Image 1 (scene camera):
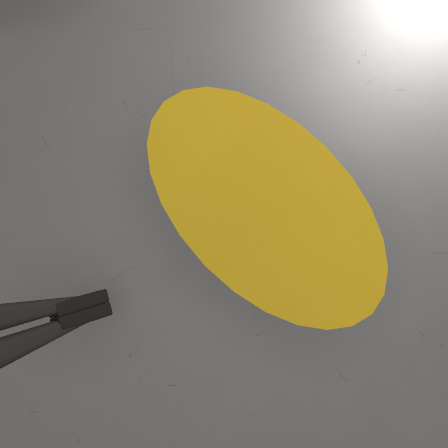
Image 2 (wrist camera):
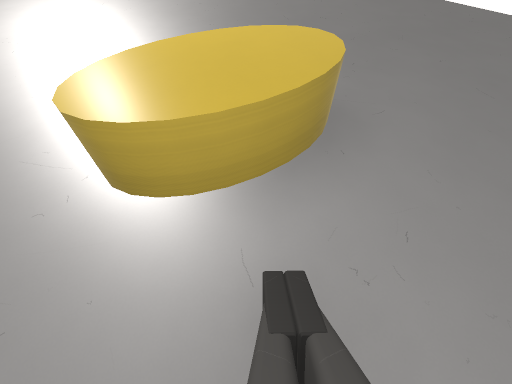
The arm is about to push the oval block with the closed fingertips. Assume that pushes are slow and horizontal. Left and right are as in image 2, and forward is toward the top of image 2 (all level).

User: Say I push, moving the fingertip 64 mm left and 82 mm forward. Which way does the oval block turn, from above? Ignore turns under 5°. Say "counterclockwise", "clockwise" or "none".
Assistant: clockwise
